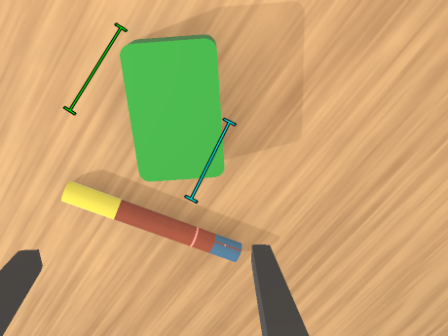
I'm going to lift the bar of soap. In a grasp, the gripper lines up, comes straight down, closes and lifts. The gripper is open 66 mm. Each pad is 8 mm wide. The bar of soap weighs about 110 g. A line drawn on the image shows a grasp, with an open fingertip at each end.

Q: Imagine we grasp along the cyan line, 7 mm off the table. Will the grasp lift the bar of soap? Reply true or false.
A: false
